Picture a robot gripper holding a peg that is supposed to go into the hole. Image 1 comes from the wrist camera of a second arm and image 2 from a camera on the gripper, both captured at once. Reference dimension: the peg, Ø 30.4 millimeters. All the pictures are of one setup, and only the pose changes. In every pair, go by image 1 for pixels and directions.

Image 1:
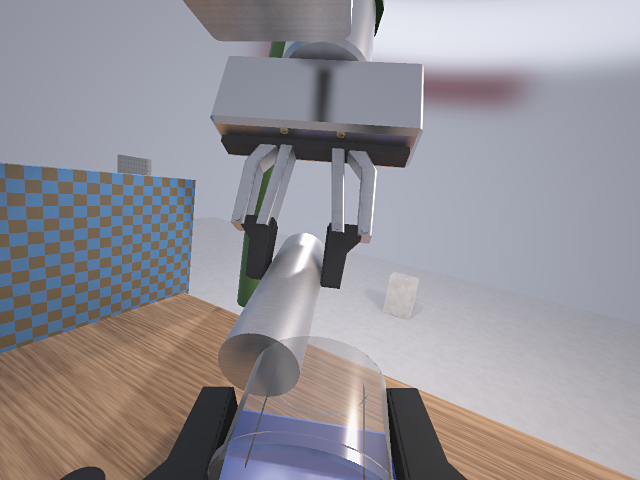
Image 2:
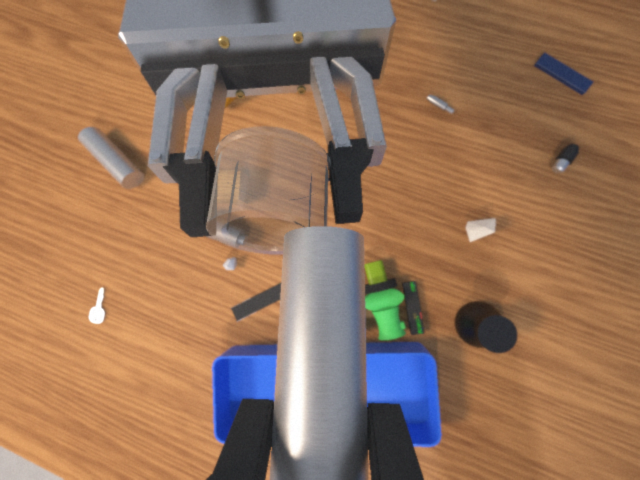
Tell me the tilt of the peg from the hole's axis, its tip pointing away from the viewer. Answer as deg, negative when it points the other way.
-5
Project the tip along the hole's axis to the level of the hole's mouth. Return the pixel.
(257, 370)

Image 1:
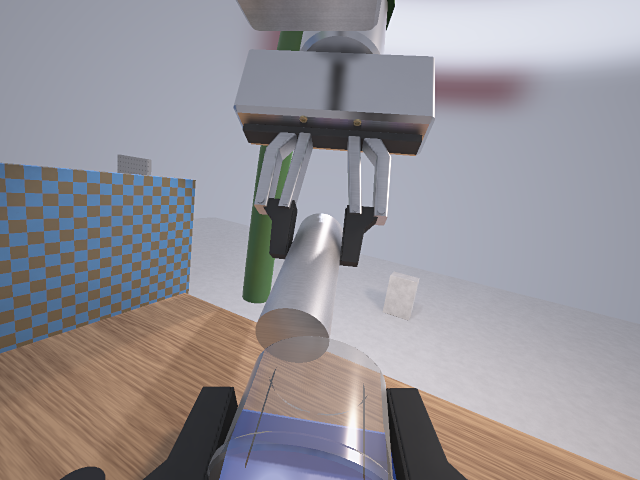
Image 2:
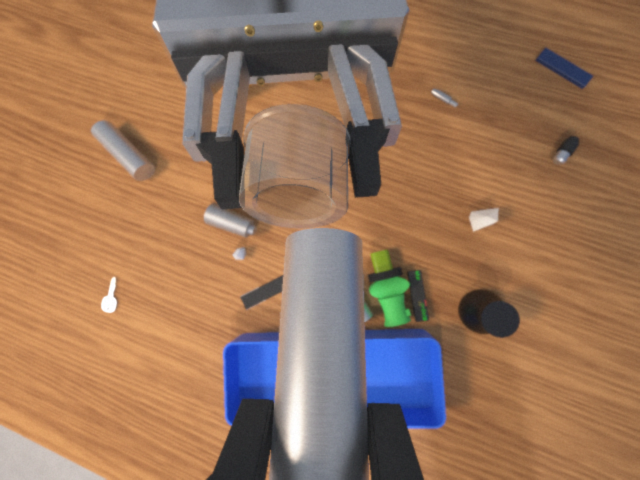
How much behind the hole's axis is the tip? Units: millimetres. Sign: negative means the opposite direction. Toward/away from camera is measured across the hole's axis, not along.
-0.5
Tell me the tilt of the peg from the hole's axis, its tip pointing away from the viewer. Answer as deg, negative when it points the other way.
0
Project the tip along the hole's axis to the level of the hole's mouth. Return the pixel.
(281, 373)

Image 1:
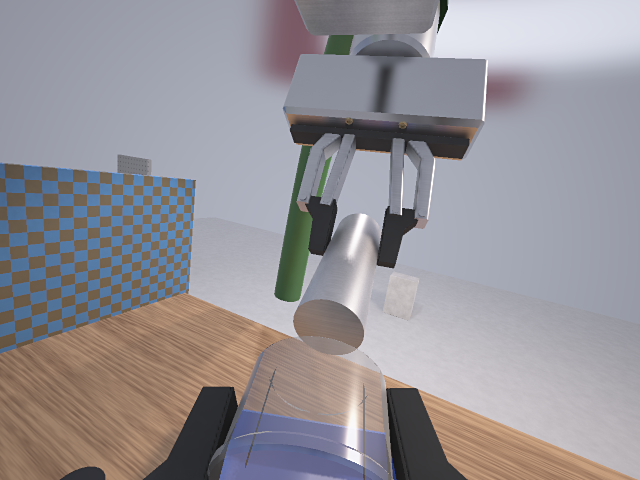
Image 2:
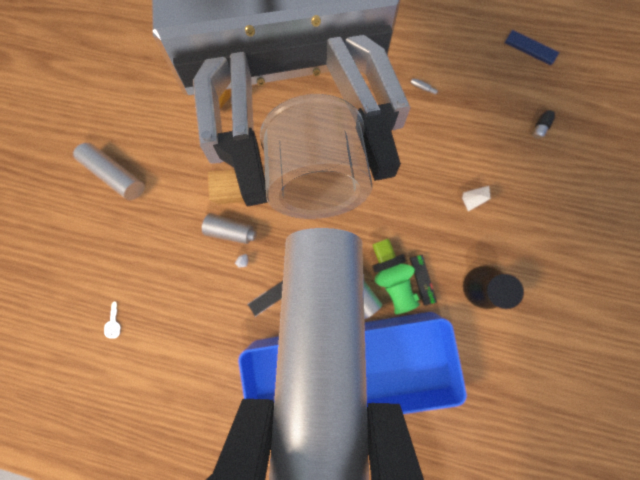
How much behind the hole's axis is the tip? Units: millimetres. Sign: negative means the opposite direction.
-2.8
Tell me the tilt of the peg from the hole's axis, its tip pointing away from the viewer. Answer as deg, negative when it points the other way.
0
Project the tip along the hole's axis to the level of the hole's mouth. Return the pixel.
(320, 378)
